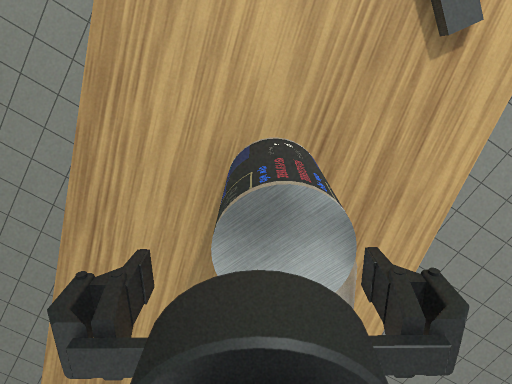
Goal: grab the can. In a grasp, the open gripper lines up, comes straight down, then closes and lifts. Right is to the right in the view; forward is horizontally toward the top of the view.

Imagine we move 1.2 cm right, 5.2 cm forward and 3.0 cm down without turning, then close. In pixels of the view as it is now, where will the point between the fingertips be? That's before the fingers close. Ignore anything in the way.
[279, 152]

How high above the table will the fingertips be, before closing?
8.3 cm

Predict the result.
It slips out as the fingers close.

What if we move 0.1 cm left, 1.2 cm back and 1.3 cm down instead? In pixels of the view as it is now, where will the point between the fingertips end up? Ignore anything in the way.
[256, 273]

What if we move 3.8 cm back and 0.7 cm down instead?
[257, 319]

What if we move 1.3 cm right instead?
[282, 267]

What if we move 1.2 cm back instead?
[257, 287]
